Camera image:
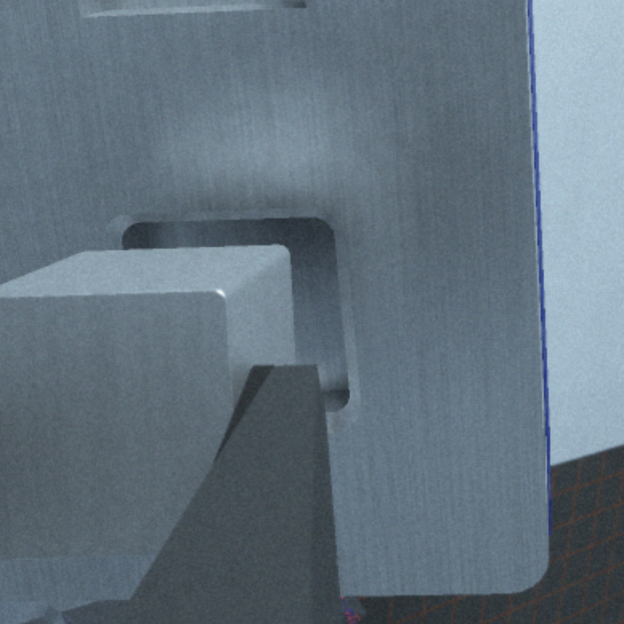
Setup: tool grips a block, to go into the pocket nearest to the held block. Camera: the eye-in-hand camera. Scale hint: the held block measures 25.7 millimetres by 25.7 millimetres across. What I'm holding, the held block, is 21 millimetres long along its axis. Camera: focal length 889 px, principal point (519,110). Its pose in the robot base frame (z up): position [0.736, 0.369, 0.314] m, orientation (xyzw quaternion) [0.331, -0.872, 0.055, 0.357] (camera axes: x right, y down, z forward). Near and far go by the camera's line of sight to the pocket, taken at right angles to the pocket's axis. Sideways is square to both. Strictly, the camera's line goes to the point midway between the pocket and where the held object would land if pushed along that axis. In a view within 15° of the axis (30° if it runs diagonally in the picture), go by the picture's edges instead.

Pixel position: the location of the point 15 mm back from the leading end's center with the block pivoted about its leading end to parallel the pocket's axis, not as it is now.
(131,426)
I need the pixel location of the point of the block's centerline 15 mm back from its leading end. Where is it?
(129,402)
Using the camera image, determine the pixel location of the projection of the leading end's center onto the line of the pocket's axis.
(192,380)
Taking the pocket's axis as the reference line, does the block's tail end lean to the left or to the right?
left
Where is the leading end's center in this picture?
(188,354)
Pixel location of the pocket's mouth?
(232,326)
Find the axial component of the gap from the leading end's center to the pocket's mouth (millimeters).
14
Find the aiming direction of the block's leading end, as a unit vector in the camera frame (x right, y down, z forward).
[0.03, -0.05, 1.00]
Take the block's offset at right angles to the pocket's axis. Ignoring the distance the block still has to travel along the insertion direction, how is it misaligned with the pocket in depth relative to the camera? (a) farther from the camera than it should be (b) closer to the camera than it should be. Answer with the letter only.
b
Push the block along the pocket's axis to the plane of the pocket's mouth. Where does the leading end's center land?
(229,303)
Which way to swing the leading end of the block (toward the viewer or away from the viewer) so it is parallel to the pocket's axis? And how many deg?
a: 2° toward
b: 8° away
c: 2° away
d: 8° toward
d
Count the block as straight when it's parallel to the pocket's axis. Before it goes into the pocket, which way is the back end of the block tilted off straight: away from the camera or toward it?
The back end is tilted 8° toward the camera.
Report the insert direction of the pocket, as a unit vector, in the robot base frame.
[-0.45, -0.51, -0.73]
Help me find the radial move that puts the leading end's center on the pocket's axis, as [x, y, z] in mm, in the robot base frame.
[-2.6, 2.2, 0.1]
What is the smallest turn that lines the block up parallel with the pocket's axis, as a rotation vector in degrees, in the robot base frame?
[-5, -5, 7]
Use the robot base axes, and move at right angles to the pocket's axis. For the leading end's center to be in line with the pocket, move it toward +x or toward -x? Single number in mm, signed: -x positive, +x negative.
+3
